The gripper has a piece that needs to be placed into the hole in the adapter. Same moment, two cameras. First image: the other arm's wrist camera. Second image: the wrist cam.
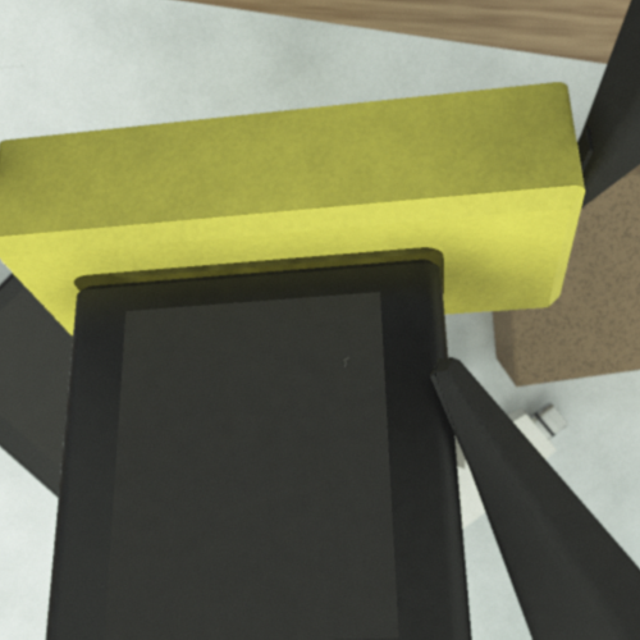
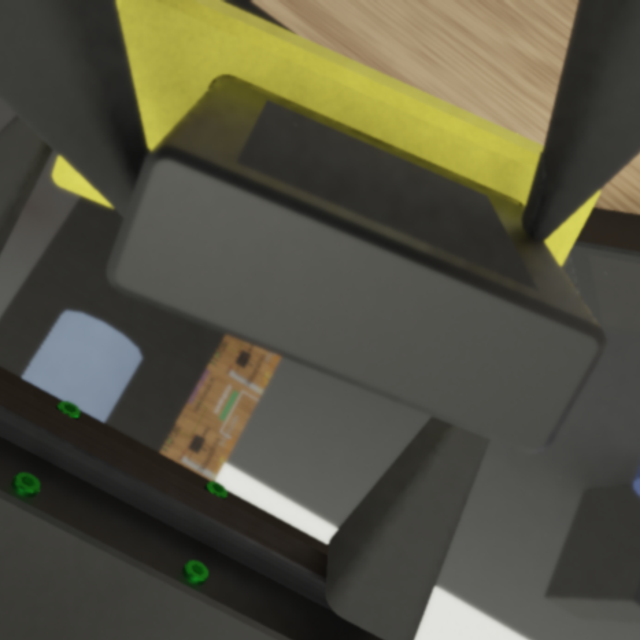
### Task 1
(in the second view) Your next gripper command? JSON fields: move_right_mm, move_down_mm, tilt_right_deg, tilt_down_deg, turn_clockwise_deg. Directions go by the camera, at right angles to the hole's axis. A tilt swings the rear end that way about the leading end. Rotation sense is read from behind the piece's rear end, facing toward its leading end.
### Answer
{"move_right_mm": -0.1, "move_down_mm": 0.2, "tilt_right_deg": 0, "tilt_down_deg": 0, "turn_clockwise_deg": 0}
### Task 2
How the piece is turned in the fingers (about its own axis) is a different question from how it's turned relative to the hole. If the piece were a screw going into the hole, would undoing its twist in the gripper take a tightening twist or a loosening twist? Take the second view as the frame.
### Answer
It would take a loosening twist of 23 degrees.
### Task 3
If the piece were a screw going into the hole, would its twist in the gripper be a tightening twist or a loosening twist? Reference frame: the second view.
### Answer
It would be a tightening twist of 23 degrees.
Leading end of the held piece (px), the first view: [261, 294]
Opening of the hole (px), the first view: [261, 288]
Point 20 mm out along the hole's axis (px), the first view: [261, 419]
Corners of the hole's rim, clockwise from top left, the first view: [67, 276], [443, 245], [444, 300], [107, 325]
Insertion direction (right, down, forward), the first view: [-0.01, -0.91, 0.41]
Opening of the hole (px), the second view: [355, 191]
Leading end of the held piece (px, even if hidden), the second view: [356, 192]
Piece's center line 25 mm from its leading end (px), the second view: [357, 236]
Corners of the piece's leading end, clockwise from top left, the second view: [221, 82], [521, 212], [480, 293], [188, 170]
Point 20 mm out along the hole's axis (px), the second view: [356, 225]
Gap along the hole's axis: 1 mm
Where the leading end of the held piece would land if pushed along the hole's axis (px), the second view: [356, 190]
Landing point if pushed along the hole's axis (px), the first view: [261, 289]
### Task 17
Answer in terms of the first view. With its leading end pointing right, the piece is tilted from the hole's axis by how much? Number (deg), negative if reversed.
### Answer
0
